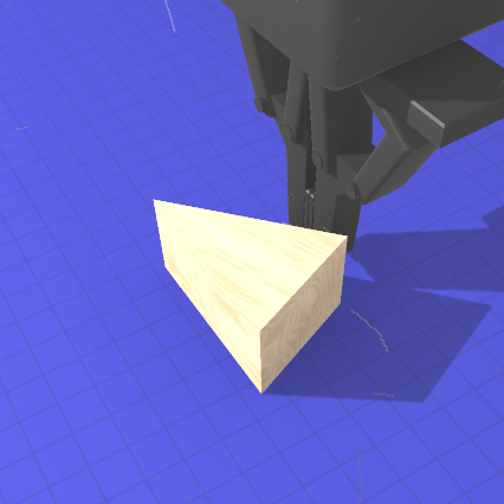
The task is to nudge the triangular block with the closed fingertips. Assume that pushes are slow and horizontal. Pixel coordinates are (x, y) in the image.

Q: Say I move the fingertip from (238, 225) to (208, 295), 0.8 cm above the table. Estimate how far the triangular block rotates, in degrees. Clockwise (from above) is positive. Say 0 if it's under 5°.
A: -45
